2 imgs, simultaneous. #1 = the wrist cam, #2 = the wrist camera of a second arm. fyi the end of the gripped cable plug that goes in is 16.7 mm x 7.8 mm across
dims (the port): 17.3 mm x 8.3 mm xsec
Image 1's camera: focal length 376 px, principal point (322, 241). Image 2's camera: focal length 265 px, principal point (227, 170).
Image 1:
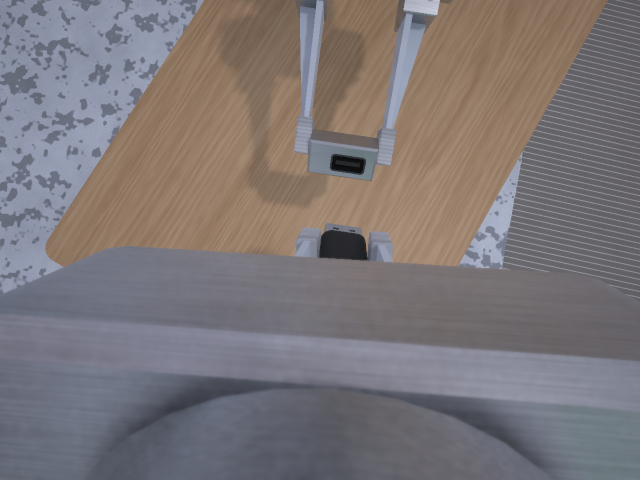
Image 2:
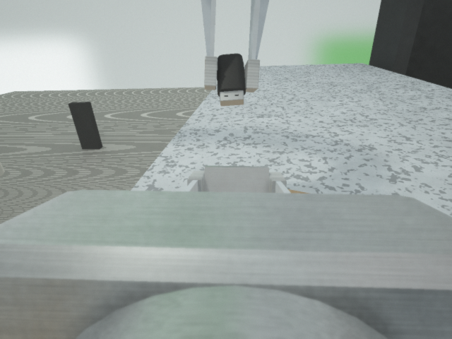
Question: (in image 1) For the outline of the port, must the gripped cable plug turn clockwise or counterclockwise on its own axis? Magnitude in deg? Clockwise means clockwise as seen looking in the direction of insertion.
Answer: 3 deg counterclockwise
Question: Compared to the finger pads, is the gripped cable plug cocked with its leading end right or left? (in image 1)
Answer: left
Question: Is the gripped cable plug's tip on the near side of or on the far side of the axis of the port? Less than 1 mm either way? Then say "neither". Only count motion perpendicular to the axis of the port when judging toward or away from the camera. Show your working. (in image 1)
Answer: Image 1: leading end at (342, 231), port at (347, 164)
Image 2: leading end at (232, 103), port at (231, 170)
Let g be the gap along the axis, d the offset away from image 1's camera, and s the offset to the right in image 1
s ≈ -0.4 mm
In image 1 it looks 30.3 mm out along the axis: 0.45 g + 0.89 d = 30.3
In image 2 it looks 46.8 mm out along the axis: 0.97 g - 0.25 d + 0.02 s = 46.8
Solving: g = 50.5 mm, d = 8.5 mm
Final answer: far side
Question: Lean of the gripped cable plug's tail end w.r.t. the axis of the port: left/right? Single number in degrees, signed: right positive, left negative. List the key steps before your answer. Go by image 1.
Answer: Leading end at (342, 231)
10 mm back along its center line: (342, 245)
If it were straight, that would be at (341, 245)
The difference has a component of 1.4 px right
At about 2.29 px/mm, that's 1.4 / 2.29 = 0.6 mm
Its tail end leans asin(0.6 / 10) = 3° that way, so its leading end points left
Final answer: 3
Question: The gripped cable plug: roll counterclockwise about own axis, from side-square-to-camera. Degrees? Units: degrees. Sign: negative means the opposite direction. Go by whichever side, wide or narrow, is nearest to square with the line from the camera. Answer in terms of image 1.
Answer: -12
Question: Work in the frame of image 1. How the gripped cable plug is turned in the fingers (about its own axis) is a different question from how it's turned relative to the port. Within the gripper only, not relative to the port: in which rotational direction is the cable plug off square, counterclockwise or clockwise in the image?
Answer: Clockwise
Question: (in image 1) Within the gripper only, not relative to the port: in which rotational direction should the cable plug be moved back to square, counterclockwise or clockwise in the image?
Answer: Counterclockwise
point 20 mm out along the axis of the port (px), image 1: (346, 182)
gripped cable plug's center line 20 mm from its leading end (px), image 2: (230, 77)
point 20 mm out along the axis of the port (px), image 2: (231, 139)
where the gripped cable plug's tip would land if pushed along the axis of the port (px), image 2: (230, 173)
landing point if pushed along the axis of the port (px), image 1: (346, 178)
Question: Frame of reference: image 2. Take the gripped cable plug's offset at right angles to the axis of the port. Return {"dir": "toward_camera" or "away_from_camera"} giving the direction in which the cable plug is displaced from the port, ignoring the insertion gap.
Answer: {"dir": "away_from_camera"}
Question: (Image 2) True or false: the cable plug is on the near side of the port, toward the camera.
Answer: False
